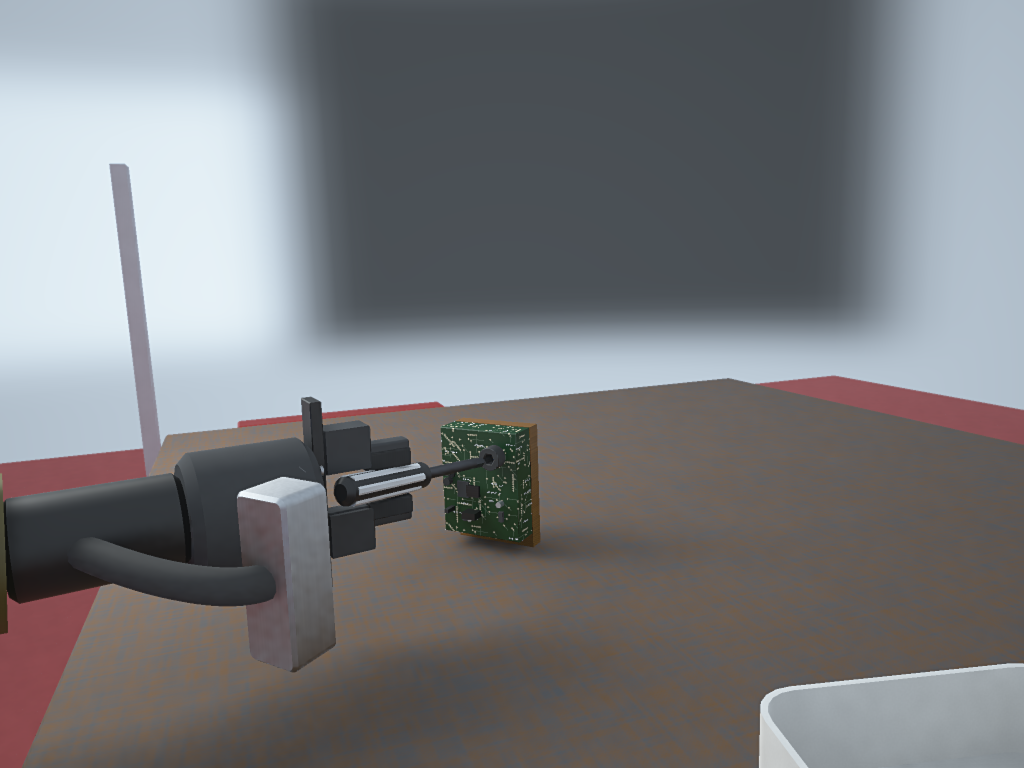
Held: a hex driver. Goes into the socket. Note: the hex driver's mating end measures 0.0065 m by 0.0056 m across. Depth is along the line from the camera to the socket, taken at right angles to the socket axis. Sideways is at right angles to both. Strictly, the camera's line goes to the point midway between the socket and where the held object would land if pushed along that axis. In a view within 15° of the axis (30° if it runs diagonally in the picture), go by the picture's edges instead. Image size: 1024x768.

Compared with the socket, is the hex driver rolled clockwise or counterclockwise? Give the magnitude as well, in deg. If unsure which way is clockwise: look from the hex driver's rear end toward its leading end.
Unclear from this view: somewhere between 9.0° clockwise and 19.0° counterclockwise. I'd look again from closer, or from another side.
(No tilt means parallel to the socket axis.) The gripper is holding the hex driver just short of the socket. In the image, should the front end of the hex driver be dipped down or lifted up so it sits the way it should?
up
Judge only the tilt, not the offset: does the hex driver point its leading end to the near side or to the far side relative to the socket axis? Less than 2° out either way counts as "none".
Far side
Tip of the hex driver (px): [480, 461]
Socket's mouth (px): [488, 459]
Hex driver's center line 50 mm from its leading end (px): [435, 471]
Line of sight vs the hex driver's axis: 32.2°
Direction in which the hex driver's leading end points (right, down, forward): [0.48, -0.02, 0.87]
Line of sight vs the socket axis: 34.3°
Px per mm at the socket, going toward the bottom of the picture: 1.6
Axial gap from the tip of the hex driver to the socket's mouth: 9.8 mm
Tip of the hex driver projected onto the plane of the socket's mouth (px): [488, 458]
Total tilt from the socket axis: 8.0°
